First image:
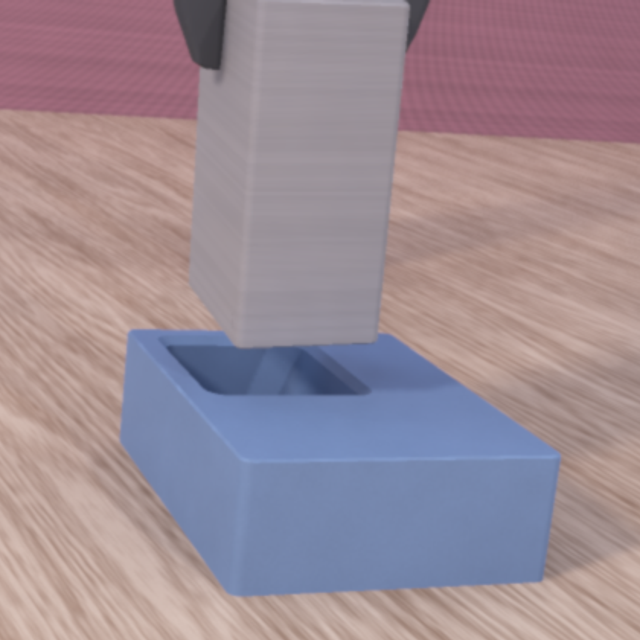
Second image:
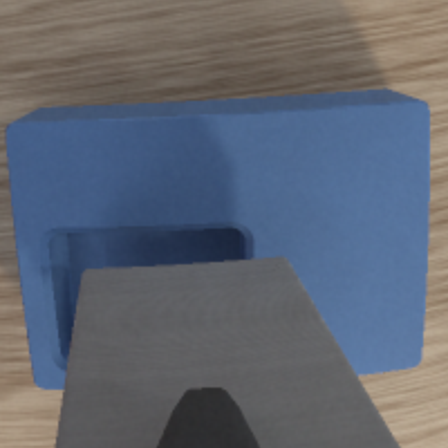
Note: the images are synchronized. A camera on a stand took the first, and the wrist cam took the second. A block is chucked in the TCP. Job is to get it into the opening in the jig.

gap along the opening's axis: 15.0 mm
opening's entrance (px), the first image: x=261, y=364
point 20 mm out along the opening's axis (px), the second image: x=142, y=340
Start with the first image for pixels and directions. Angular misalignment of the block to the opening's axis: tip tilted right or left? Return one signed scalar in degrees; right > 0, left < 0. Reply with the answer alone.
1
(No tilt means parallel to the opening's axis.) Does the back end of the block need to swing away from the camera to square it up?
Yes
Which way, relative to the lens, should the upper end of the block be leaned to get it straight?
Away from the lens
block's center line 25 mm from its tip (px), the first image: x=287, y=209
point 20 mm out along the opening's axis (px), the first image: x=269, y=282
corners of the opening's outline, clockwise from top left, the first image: x=162, y=337, x=301, y=339, x=367, y=393, x=215, y=393
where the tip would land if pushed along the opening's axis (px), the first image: x=273, y=375
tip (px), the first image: x=279, y=313
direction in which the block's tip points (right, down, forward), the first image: [-0.09, 0.93, 0.35]
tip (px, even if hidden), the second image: x=188, y=330
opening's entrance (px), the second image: x=148, y=303
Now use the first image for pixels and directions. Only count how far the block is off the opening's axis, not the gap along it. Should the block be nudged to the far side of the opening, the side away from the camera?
Yes
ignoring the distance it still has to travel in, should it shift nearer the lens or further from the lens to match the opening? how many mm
further from the lens, 9.2 mm
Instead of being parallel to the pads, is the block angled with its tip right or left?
right
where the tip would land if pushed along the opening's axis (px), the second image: x=189, y=302
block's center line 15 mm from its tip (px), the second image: x=195, y=365
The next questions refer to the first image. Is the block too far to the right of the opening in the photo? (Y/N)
Y
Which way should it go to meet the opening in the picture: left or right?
Left
